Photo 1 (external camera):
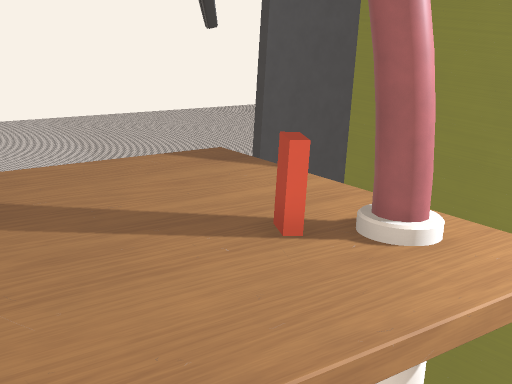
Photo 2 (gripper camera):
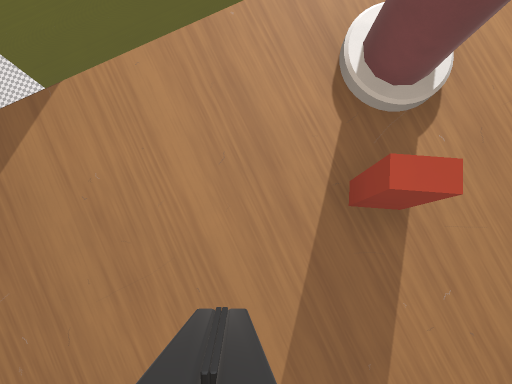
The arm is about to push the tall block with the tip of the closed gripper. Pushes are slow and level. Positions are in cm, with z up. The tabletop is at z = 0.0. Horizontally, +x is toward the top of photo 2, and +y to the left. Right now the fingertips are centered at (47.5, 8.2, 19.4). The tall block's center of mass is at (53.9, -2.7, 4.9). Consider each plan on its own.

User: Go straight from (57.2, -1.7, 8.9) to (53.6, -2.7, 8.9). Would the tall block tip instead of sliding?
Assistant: Yes

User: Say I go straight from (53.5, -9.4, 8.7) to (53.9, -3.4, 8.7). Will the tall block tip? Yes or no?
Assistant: Yes
